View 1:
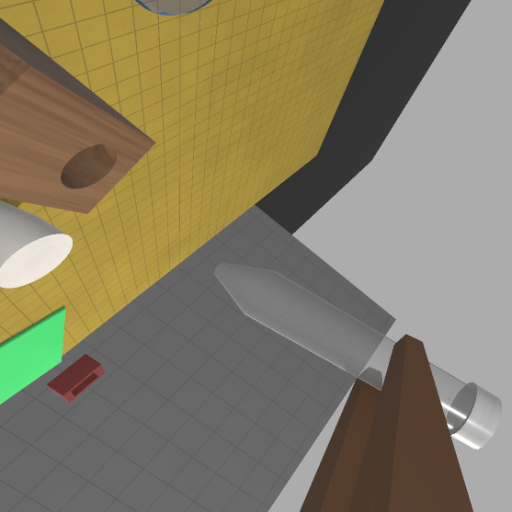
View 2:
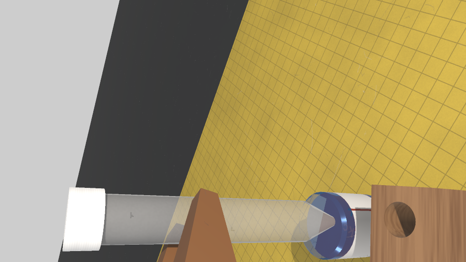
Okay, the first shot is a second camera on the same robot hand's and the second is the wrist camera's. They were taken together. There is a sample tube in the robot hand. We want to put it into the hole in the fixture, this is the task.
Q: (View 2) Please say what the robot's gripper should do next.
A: Swing the sample tube's tail end 8° toward the camera, pivoting on its tip. Move the sample tube 0.9 mm up in the image. Then slide it straight in.
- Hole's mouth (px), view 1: (90, 166)
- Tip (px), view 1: (218, 268)
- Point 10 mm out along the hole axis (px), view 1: (122, 191)
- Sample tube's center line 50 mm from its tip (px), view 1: (367, 353)
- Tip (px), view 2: (332, 221)
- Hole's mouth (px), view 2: (399, 219)
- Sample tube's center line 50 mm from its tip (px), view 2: (211, 220)
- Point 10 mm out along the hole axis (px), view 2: (384, 219)
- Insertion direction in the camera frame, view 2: [0.85, 0.13, 0.52]
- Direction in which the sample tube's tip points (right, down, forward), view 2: [0.91, 0.10, 0.40]
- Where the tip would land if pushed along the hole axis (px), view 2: (400, 221)
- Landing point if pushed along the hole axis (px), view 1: (86, 167)
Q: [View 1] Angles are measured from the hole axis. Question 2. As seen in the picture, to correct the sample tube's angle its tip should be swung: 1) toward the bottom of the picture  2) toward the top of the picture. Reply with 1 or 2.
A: 2
